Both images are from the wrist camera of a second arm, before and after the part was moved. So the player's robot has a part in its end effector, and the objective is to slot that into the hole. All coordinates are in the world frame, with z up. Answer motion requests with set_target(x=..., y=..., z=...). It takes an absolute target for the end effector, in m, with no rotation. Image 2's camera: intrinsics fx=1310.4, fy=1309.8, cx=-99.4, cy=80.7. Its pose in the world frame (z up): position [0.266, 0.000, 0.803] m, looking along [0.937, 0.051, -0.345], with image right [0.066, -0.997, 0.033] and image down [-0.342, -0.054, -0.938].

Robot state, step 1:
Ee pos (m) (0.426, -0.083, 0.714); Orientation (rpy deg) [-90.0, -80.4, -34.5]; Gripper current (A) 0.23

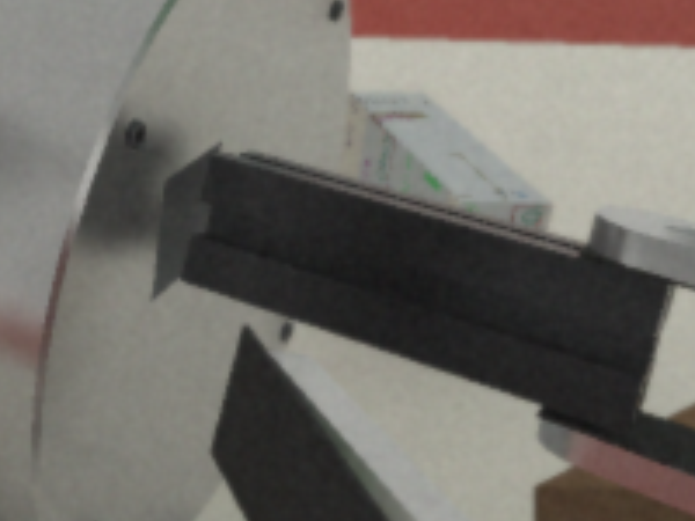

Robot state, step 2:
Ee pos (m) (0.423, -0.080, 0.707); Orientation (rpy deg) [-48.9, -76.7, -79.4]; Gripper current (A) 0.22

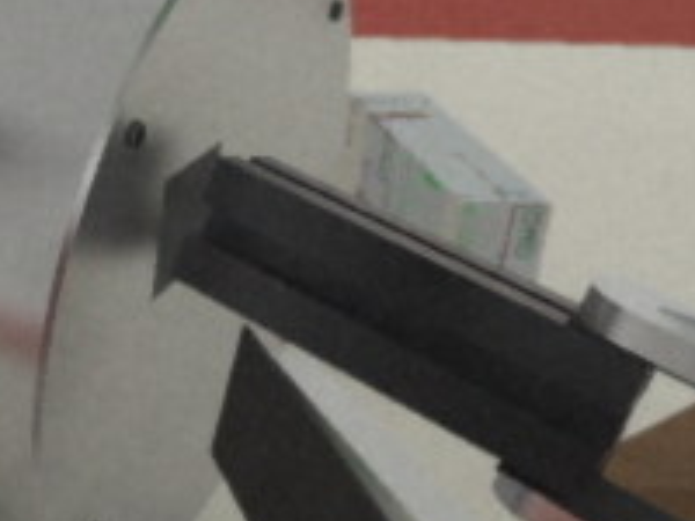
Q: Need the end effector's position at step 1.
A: (0.426, -0.083, 0.714)
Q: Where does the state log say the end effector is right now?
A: (0.423, -0.080, 0.707)
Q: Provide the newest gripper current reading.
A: 0.22 A
